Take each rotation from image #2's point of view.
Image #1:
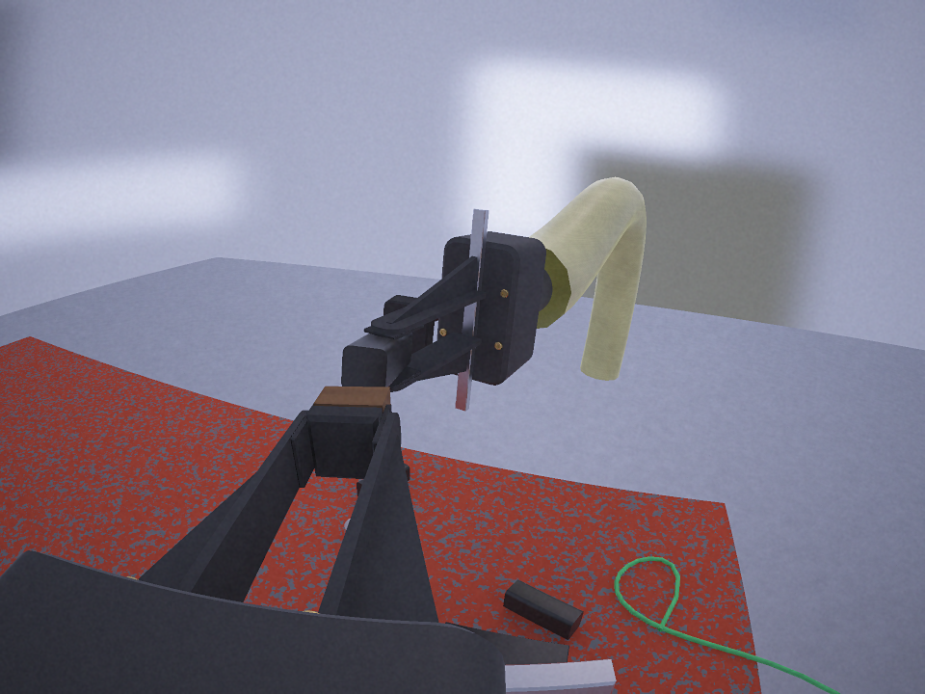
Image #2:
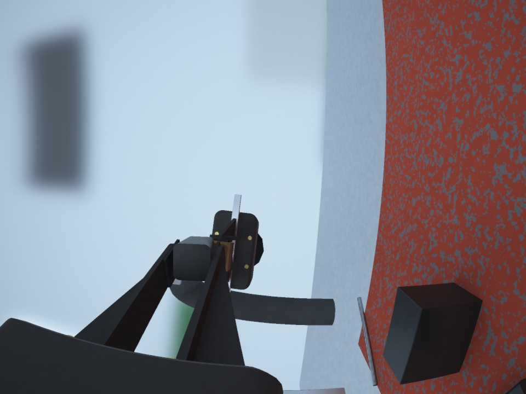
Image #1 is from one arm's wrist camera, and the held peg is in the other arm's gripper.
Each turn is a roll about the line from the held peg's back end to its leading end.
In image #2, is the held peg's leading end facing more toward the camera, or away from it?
Away
